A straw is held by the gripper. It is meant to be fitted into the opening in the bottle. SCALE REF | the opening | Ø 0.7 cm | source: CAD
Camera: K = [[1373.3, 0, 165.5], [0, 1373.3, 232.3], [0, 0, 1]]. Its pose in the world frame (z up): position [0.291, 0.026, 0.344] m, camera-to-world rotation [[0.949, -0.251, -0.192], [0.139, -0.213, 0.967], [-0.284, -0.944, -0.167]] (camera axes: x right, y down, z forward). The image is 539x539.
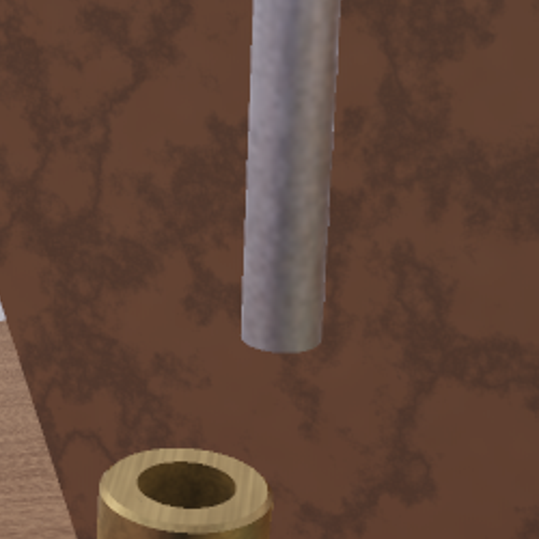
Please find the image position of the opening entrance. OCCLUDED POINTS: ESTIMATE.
(186, 484)
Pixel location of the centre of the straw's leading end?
(281, 337)
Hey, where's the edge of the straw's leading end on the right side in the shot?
(321, 339)
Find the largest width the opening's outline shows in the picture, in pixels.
100
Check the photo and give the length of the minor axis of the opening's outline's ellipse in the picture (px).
46
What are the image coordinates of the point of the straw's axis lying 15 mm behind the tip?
(290, 132)
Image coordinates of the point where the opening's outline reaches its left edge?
(137, 479)
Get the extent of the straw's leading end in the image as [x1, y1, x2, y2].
[241, 322, 321, 352]
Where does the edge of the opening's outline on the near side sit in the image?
(183, 508)
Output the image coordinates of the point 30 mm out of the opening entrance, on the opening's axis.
(216, 60)
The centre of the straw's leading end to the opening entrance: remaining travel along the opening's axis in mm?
10 mm
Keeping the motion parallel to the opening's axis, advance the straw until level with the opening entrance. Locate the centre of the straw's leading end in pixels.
(270, 458)
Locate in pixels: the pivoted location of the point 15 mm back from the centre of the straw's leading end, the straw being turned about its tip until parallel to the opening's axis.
(299, 132)
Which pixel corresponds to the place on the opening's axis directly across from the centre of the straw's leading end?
(195, 357)
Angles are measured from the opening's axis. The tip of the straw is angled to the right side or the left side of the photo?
It is angled to the right side.
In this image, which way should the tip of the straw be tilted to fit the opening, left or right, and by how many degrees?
Left, 2 degrees
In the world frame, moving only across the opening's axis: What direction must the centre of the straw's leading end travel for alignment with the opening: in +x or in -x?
-x
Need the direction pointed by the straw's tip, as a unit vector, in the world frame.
[-0.31, 0.09, -0.94]
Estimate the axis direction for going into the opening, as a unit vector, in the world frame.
[-0.35, 0.07, -0.93]
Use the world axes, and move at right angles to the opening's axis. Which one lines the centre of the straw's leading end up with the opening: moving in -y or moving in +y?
-y
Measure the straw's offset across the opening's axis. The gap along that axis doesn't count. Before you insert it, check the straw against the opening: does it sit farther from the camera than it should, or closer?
Farther
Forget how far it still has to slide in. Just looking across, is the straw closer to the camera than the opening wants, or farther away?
farther away
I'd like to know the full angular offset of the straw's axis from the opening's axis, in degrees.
2
